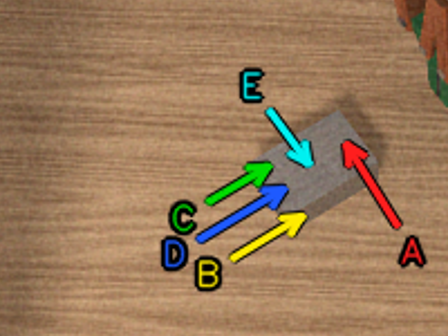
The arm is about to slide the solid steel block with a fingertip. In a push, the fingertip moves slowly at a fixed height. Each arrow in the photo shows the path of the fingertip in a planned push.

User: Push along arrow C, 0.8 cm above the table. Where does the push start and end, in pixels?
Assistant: From (209, 201) to (268, 166)

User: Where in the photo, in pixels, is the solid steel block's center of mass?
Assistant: (314, 171)

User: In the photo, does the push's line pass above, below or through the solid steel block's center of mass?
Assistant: Above it

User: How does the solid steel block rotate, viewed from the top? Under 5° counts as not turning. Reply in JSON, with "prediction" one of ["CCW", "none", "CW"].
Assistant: {"prediction": "CW"}
